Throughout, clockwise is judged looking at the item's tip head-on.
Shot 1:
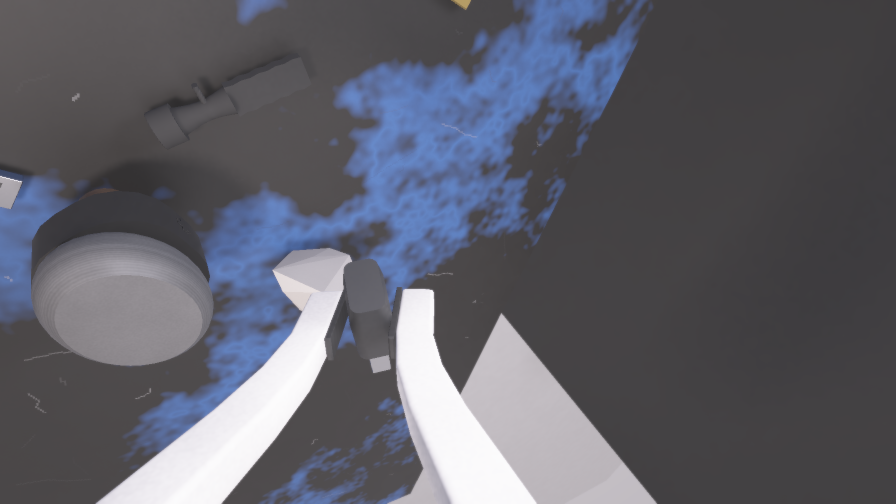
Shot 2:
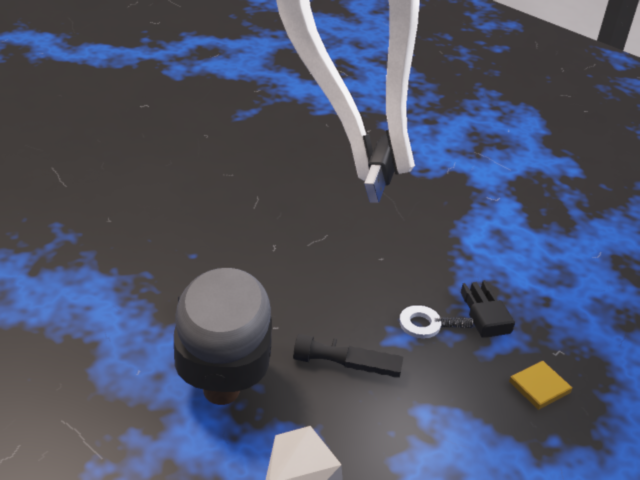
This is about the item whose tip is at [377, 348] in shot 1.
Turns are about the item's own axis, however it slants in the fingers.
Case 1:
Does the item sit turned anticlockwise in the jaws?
No
